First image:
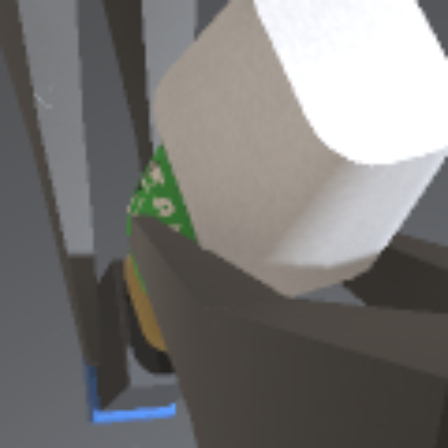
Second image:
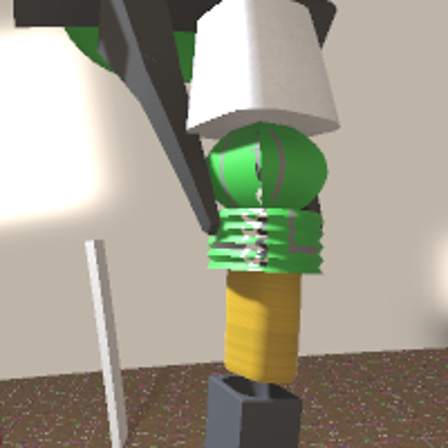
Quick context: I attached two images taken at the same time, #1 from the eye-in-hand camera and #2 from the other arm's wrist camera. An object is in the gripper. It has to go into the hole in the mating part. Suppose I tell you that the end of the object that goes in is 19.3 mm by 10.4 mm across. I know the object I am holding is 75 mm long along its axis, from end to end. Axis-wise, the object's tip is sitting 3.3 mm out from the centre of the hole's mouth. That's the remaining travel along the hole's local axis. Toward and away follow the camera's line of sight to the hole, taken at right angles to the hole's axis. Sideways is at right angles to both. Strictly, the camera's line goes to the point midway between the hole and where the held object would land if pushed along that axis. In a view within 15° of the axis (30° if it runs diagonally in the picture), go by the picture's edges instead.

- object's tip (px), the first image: (161, 298)
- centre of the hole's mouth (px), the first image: (159, 319)
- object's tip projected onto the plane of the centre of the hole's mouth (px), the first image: (156, 304)
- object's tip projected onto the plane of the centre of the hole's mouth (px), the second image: (258, 389)
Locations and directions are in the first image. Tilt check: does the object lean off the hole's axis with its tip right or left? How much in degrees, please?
0°
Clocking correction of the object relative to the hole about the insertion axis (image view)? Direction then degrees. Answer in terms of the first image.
CW 10 deg
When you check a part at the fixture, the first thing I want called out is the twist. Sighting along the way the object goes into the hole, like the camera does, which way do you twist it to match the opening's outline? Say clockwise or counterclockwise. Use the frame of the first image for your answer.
clockwise
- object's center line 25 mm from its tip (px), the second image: (263, 251)
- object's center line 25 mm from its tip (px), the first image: (208, 243)
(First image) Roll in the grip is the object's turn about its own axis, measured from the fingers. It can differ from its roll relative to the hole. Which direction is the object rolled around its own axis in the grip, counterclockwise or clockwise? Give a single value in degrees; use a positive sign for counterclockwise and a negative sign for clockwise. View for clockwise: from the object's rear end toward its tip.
10
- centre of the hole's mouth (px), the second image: (253, 386)
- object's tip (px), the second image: (259, 373)
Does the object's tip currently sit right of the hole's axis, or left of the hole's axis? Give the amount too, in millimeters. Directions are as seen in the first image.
0.2 mm left
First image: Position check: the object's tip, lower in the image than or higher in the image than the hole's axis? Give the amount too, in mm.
2.6 mm higher
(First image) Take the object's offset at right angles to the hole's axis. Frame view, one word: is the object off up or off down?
up
